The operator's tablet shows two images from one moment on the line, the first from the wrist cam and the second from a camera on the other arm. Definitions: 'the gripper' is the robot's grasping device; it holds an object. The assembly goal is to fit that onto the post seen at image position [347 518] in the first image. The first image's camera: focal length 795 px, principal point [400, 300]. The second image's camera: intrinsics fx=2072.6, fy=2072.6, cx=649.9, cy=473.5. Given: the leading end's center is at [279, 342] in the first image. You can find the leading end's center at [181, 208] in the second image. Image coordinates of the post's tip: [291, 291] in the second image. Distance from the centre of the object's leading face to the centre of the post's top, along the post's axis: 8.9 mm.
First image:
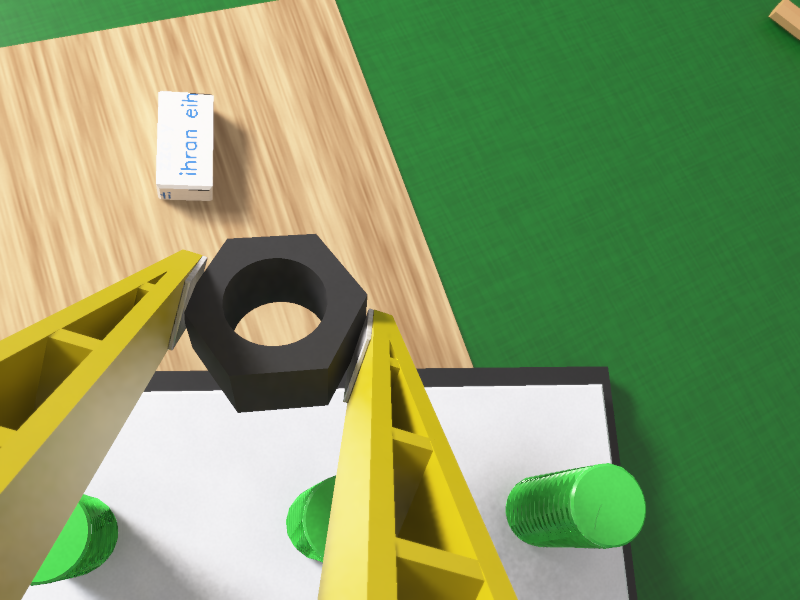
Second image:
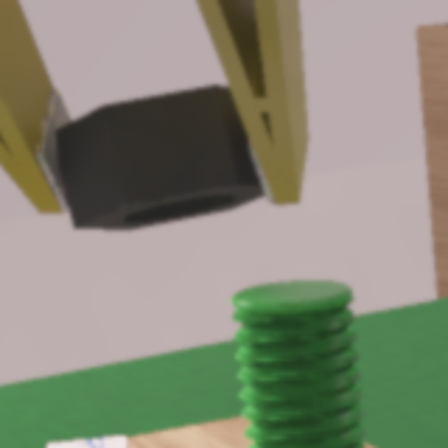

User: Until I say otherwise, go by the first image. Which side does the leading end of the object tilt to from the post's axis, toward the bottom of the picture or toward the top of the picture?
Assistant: down
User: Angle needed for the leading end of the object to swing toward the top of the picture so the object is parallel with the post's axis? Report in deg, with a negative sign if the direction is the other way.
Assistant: 15.8
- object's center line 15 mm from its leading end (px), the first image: [275, 305]
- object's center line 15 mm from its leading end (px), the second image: [161, 123]
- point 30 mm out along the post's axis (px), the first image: [371, 515]
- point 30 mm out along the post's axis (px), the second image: [272, 100]
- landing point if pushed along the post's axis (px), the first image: [277, 351]
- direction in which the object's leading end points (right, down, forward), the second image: [0.22, 0.97, 0.04]
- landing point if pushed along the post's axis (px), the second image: [187, 259]
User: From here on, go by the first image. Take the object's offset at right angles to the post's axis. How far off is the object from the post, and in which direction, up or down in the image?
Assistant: 36.7 mm up
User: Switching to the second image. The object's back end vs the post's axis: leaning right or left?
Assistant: left
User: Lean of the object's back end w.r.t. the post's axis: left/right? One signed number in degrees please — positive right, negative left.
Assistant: -7.2
